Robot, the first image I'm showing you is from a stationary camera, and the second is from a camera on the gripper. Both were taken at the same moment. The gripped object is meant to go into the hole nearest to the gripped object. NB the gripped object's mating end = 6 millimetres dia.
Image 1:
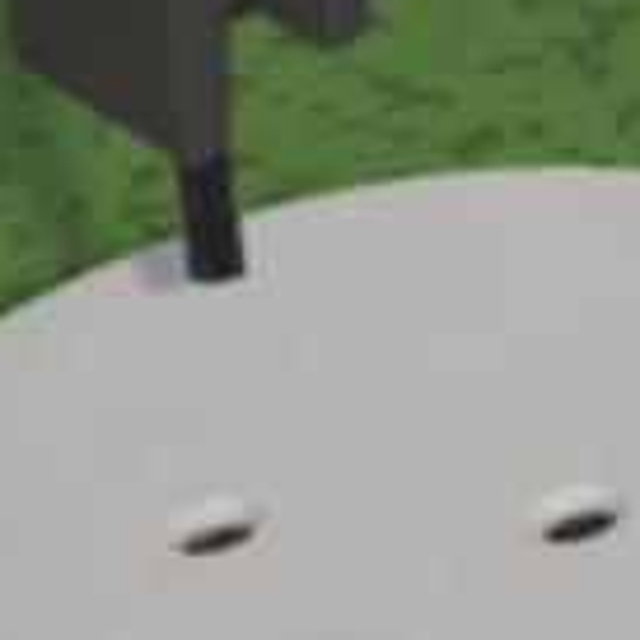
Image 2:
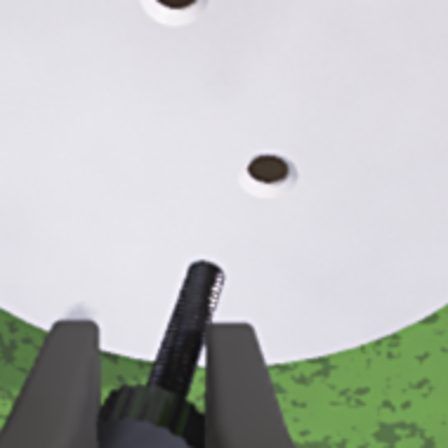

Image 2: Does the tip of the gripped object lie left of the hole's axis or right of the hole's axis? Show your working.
Tip at (206, 272), hole at (267, 176)
Gap along the axis ≈ 23.5 mm
Pushed straight in, it lands at (214, 171)
Its miss has a component of 53.1 px left
Scale that way ≈ 5.87 px/mm
Offset = 53.1 / 5.87 = 9.0 mm
=> Left
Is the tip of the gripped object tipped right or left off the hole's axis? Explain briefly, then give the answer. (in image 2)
Tip at (206, 272)
20 mm back along its center line: (170, 381)
If it were straight, that would be at (198, 383)
The difference has a component of 28.5 px left
At about 7.51 px/mm, that's 28.5 / 7.51 = 3.8 mm
Its rear end leans asin(3.8 / 20) = 11° that way, so its tip points right
=> Right
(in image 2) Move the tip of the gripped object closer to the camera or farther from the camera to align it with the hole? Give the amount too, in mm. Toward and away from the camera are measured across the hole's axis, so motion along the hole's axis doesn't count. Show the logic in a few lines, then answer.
Image 2: tip at (206, 272), hole at (267, 176)
Image 1: tip at (217, 274), hole at (213, 526)
Let g be the gap along the axis, d the offset away from image 2's camera, and s the offset to the right in image 2
s ≈ -9.0 mm
In image 2 it looks 14.6 mm out along the axis: 0.65 g + 0.76 d + 0.04 s = 14.6
In image 1 it looks 23.0 mm out along the axis: 0.87 g + 0.39 d - 0.31 s = 23.0
Solving: g = 23.4 mm, d = -0.3 mm
=> Farther, 0.3 mm
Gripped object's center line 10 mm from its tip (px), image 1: (203, 175)
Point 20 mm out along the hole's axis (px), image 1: (160, 351)
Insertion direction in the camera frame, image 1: [0.20, 0.78, 0.59]
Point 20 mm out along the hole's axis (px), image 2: (267, 260)
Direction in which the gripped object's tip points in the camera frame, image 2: [0.28, -0.63, 0.73]
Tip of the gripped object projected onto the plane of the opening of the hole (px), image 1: (277, 480)
